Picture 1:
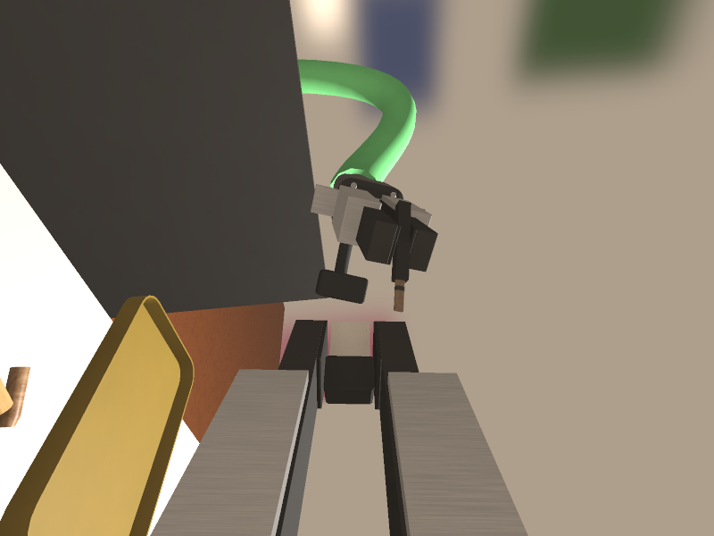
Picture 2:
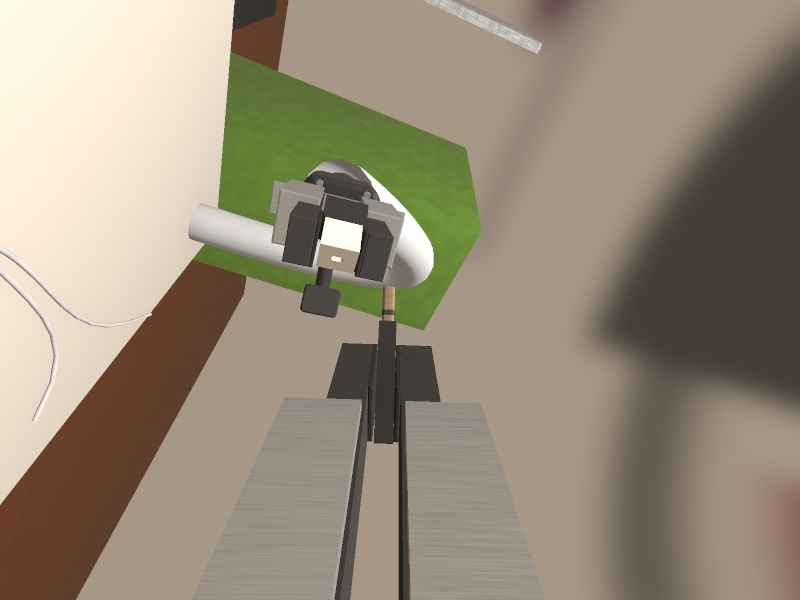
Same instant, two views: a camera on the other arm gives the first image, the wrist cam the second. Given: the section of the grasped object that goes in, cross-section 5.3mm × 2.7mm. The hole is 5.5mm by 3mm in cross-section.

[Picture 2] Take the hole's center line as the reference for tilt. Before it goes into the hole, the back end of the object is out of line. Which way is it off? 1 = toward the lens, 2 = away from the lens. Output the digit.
2
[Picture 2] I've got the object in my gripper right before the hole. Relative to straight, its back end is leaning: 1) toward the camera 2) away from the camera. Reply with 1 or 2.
2
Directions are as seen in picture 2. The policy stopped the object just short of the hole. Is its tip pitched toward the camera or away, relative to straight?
Its tip is pitched toward the camera.
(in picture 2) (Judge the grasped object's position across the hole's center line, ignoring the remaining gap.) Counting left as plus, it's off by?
-24 mm
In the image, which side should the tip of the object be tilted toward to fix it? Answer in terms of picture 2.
Right
